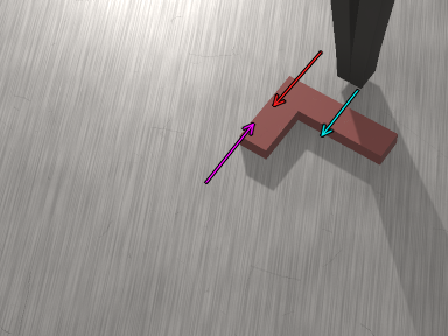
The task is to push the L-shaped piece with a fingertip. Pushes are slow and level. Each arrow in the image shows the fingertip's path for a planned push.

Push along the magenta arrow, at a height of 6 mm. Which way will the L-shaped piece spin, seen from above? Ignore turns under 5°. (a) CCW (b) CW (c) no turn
b
